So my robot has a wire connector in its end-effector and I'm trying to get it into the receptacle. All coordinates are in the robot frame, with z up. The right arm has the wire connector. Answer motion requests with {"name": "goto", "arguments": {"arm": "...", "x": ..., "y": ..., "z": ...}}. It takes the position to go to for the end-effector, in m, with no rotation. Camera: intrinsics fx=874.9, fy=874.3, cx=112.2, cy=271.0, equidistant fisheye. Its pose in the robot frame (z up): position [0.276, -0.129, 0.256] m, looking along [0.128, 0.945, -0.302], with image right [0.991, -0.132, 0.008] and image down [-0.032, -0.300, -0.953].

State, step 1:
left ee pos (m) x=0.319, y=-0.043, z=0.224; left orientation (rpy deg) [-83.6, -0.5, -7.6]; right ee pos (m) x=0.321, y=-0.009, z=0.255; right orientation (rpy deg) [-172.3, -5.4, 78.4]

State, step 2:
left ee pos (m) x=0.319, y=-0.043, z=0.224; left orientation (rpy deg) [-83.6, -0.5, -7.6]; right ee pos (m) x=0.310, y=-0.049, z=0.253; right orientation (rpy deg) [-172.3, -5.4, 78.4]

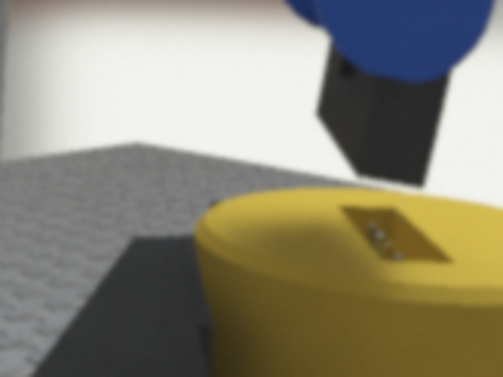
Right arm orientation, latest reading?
[-172.3, -5.4, 78.4]
